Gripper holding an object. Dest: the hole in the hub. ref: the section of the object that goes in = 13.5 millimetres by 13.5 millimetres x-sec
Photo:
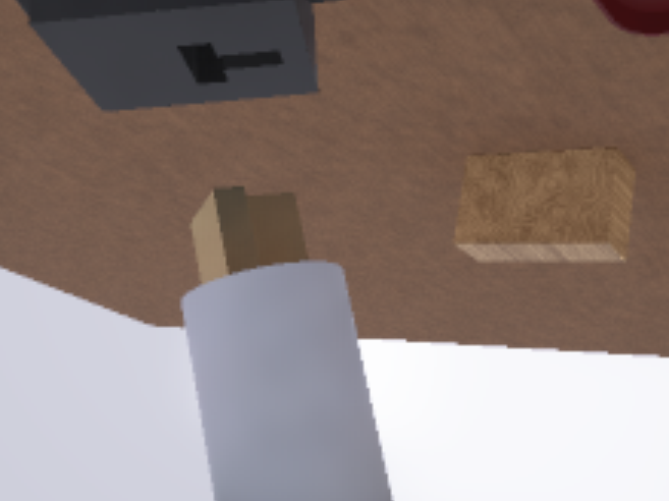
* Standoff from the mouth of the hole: 21 mm
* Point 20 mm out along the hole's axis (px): (239, 191)
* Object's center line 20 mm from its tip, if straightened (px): (251, 338)
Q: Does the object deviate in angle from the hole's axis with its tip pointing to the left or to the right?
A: Left
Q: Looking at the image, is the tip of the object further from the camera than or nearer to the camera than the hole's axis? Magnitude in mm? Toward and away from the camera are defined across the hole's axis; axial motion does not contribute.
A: 3 mm further
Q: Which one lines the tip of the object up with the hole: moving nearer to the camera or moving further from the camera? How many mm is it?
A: 3 mm nearer
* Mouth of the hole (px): (234, 61)
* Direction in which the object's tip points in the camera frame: [-0.20, -0.94, 0.28]
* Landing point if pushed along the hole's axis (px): (241, 69)
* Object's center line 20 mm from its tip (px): (272, 335)
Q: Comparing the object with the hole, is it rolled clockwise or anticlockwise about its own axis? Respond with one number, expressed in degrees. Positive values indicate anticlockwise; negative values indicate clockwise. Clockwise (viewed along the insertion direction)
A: -26
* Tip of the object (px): (246, 200)
